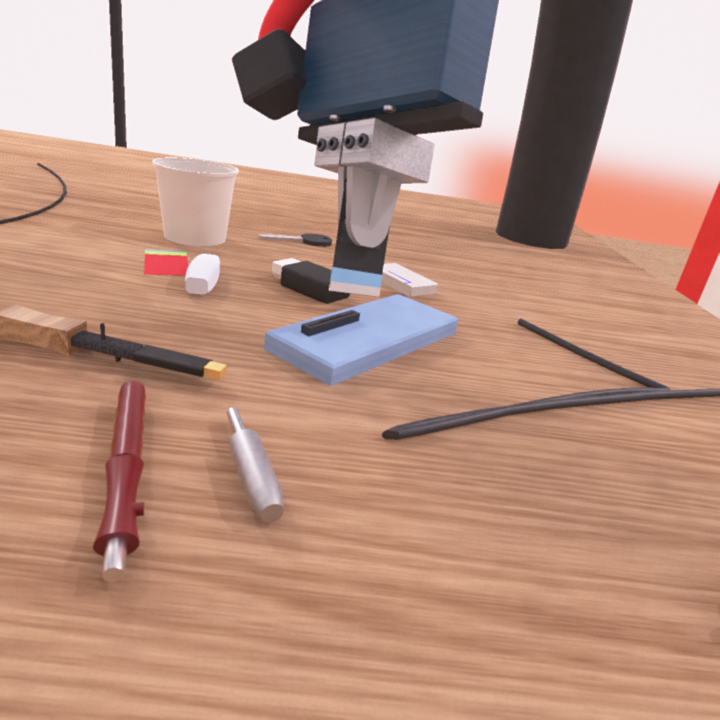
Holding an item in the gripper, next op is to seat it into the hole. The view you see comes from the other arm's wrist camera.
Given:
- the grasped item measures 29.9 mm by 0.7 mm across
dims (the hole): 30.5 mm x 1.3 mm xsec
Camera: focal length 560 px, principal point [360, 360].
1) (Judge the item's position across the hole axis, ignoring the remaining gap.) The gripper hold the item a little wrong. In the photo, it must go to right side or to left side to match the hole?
Left side
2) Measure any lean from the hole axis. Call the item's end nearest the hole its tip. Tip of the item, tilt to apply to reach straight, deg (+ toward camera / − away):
-17°
